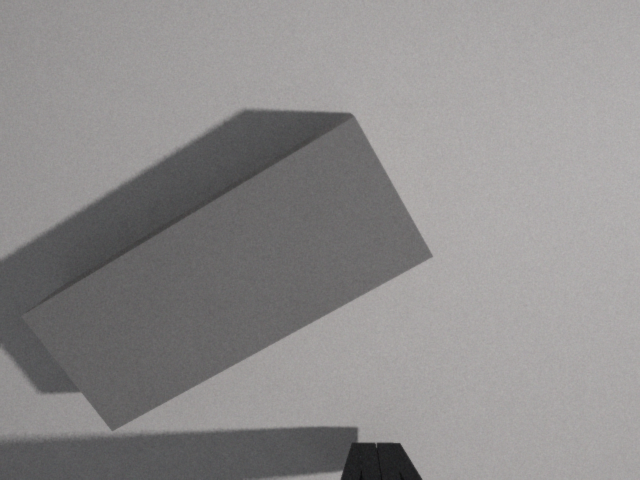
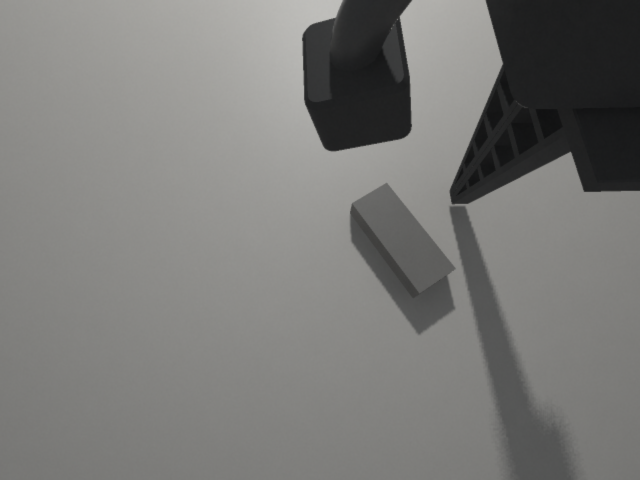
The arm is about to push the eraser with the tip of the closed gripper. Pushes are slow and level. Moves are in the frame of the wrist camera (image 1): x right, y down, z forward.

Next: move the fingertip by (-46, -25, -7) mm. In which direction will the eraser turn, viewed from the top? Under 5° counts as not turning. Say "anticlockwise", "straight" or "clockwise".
clockwise
